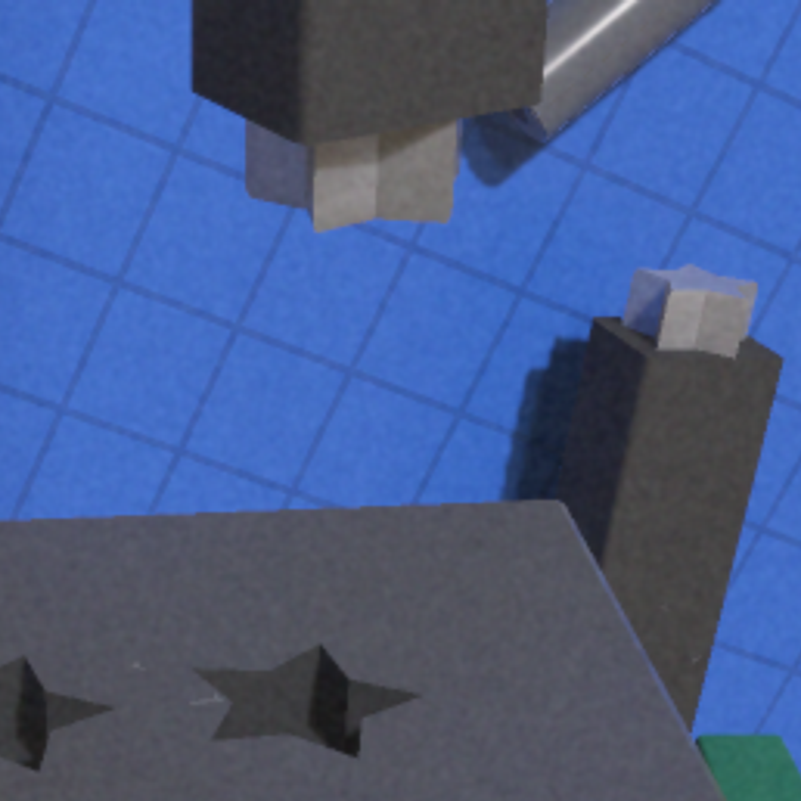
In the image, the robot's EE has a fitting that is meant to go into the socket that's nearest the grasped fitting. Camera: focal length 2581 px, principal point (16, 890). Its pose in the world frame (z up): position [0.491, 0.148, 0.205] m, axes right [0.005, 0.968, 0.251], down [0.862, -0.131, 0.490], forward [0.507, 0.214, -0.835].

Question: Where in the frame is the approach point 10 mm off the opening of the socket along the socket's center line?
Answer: (308, 546)

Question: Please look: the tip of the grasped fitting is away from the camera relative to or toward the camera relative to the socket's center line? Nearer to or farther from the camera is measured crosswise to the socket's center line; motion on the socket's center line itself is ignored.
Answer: Away

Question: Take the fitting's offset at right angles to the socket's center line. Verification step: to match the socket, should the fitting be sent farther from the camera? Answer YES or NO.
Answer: NO

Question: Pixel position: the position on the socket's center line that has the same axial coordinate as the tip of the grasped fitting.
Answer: (326, 225)

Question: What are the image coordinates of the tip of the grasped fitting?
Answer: (360, 200)

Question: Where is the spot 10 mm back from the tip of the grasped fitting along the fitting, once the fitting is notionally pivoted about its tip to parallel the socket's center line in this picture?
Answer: (371, 10)

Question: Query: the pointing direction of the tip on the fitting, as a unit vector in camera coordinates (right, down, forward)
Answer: [0.04, 0.84, 0.53]

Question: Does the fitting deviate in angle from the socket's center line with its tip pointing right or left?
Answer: Right

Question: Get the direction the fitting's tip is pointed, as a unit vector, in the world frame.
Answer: [1.00, 0.04, -0.02]

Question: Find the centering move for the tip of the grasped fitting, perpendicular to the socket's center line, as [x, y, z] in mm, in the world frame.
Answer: [0.2, -3.1, 3.1]

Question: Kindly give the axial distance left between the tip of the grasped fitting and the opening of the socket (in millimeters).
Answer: 28.7 mm

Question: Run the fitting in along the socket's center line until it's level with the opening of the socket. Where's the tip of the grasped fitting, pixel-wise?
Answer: (331, 668)

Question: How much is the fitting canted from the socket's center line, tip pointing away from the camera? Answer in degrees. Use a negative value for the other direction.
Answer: -1

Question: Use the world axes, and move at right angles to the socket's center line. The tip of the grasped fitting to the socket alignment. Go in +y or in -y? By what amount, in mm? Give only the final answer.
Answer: -y, 3.1 mm

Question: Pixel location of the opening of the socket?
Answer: (300, 700)

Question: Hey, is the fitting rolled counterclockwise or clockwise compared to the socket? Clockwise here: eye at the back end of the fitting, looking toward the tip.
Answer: Counterclockwise

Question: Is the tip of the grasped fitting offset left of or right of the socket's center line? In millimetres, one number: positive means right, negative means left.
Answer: 1.7

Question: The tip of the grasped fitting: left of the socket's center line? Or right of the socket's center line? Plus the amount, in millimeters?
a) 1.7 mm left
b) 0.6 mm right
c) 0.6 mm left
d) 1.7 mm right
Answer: d
